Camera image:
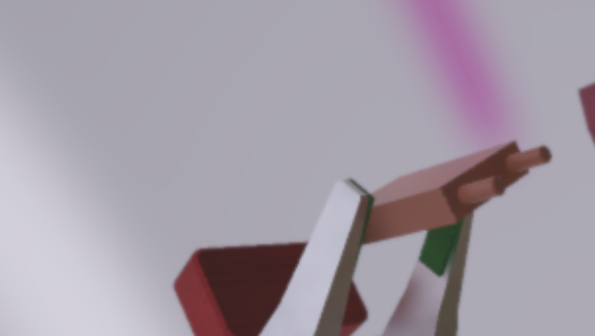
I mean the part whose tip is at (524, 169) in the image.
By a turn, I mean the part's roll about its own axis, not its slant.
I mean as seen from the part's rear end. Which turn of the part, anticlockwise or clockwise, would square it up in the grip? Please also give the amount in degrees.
23 degrees anticlockwise
